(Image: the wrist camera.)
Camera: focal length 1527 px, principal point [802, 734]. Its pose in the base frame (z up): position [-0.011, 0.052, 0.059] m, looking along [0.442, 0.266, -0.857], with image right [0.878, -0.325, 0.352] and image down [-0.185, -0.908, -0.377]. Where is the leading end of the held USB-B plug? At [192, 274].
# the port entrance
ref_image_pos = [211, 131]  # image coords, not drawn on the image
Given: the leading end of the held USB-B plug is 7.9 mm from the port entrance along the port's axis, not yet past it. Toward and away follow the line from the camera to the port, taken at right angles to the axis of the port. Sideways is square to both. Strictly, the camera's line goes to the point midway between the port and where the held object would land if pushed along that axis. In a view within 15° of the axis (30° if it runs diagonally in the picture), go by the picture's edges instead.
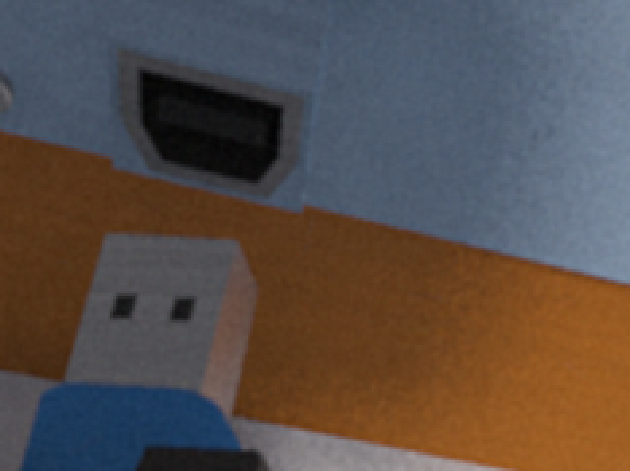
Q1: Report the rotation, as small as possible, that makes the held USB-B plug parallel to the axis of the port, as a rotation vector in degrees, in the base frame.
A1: [-1, 0, 2]

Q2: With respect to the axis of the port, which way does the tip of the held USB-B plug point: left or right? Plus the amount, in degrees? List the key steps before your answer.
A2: Tip at [192, 274]
10 mm back along its center line: [159, 403]
If it were straight, that would be at [165, 404]
The difference has a component of 5.9 px left
At about 18.01 px/mm, that's 5.9 / 18.01 = 0.3 mm
Its back end leans asin(0.3 / 10) = 2° that way, so its tip points right
Answer: right, 2 degrees

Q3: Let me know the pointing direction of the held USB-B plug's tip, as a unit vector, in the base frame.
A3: [0.38, 0.93, 0.01]

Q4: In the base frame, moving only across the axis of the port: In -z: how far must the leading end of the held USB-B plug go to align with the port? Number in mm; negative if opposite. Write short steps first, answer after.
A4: Move right ≈ -0.6 mm, along [0.93, -0.35, -0.11]
Move away from the camera ≈ -4.3 mm, along [-0.10, 0.04, -0.99]
z: -0.6 × -0.11 + -4.3 × -0.99 = 4.3 mm
Answer: -4.3

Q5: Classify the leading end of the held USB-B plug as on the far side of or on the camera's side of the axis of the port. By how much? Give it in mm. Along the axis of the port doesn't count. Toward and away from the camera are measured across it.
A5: far side, 4.3 mm

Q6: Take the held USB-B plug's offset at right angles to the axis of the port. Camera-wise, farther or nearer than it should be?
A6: Farther

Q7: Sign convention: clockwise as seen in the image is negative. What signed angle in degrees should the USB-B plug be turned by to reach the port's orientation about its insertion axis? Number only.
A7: -19

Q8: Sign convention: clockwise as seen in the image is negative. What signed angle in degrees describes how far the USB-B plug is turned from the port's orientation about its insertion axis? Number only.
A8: 19
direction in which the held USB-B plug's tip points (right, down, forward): [0.04, -0.91, 0.40]
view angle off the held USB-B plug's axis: 54 degrees
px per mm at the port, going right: 17.5
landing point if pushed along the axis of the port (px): [211, 178]
